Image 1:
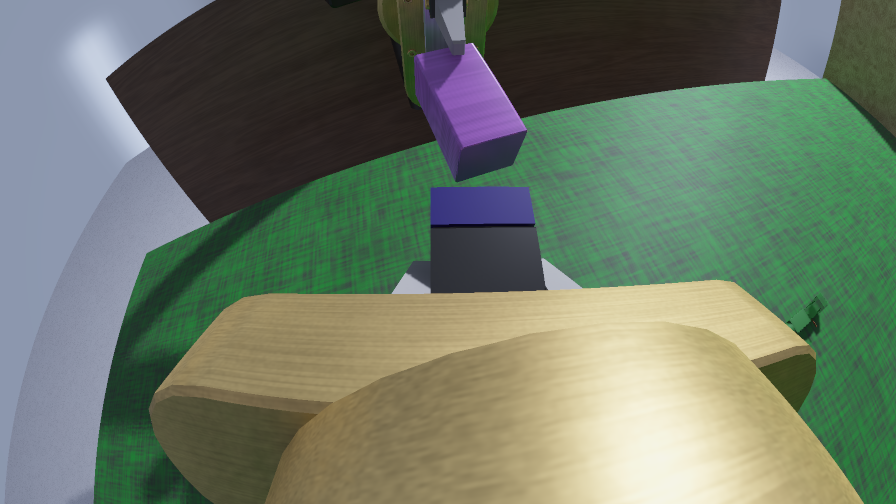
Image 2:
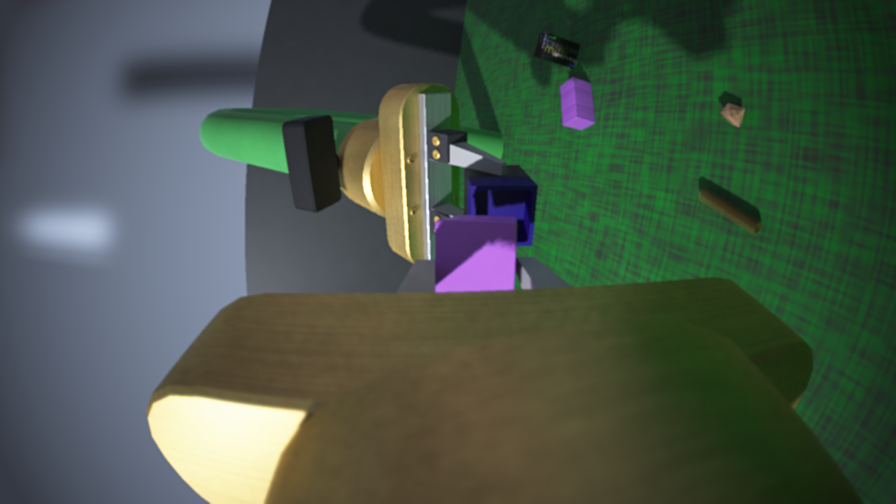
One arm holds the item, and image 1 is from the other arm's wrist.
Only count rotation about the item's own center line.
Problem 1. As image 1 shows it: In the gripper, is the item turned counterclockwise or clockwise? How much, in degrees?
2° counterclockwise
